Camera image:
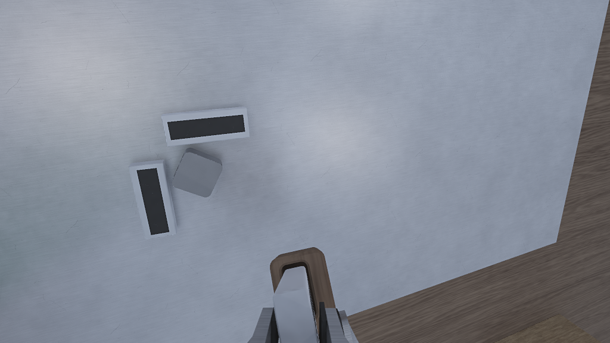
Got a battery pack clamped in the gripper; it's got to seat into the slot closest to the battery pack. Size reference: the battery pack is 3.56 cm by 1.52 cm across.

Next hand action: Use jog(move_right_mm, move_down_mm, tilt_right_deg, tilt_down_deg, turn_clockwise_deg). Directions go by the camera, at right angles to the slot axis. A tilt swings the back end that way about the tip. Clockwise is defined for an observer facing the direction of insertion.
jog(-0.6, -0.2, 0, 0, 0)
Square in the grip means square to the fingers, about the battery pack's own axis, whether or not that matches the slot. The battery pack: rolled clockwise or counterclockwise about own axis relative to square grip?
counterclockwise
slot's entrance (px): (298, 291)
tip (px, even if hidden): (299, 293)
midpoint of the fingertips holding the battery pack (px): (299, 319)
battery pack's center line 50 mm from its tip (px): (298, 310)
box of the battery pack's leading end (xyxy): [285, 266, 314, 321]
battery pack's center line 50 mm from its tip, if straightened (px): (298, 310)
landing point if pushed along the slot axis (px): (299, 292)
